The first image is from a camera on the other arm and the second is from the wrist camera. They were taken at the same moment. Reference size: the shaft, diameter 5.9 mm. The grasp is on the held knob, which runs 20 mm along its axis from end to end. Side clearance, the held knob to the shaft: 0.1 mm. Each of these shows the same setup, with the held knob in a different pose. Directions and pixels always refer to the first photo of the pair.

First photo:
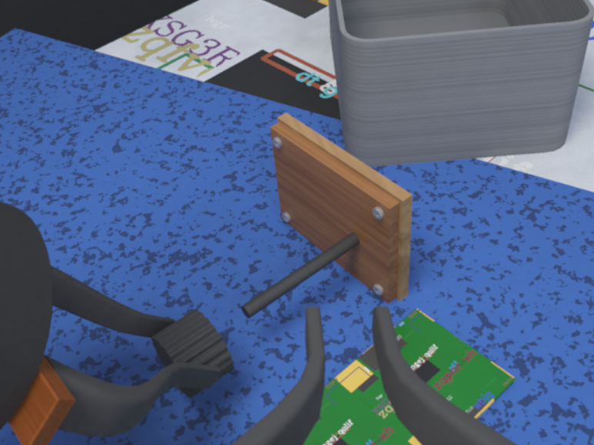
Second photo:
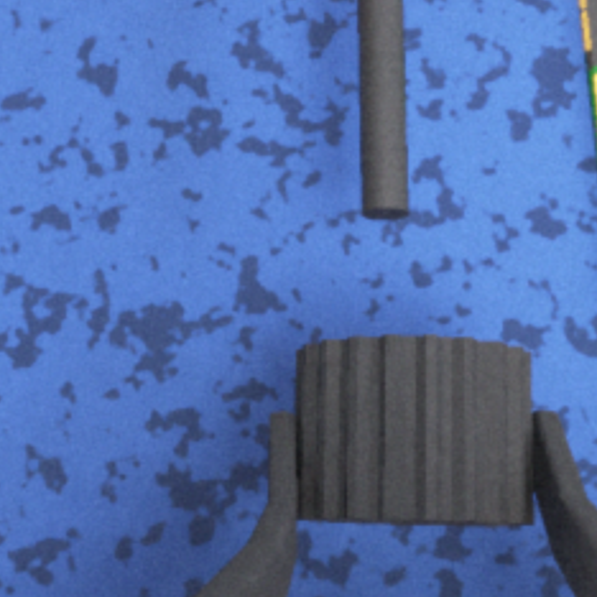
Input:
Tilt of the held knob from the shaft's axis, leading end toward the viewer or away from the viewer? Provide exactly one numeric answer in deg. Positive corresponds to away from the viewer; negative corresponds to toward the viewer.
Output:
-2
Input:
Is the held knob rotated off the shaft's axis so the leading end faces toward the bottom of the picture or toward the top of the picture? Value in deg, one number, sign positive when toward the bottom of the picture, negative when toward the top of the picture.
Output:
0
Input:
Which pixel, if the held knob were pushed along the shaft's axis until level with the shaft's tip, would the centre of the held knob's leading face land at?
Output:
(249, 315)

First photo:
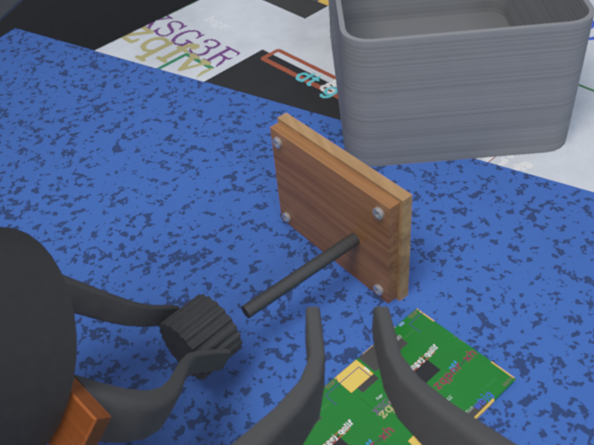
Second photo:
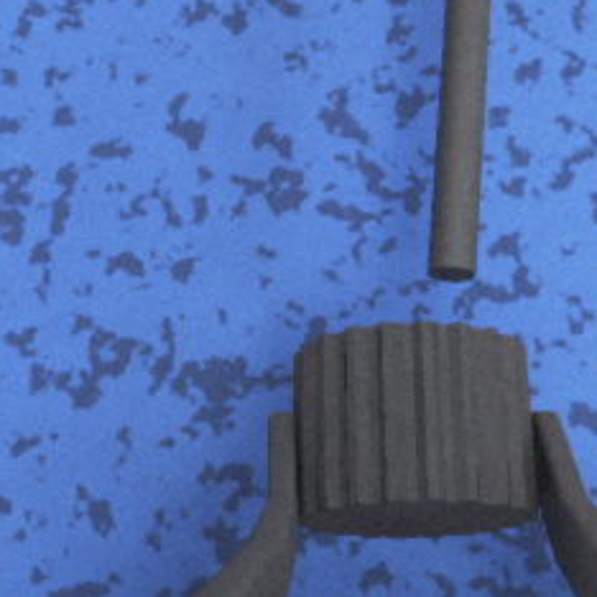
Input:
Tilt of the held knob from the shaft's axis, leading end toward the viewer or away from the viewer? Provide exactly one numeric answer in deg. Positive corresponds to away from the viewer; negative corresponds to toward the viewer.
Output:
+4
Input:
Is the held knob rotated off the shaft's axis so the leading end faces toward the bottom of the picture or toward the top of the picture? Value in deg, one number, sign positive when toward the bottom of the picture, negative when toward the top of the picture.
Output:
-4
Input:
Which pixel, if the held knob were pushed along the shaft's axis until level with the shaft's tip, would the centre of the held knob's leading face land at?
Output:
(239, 308)
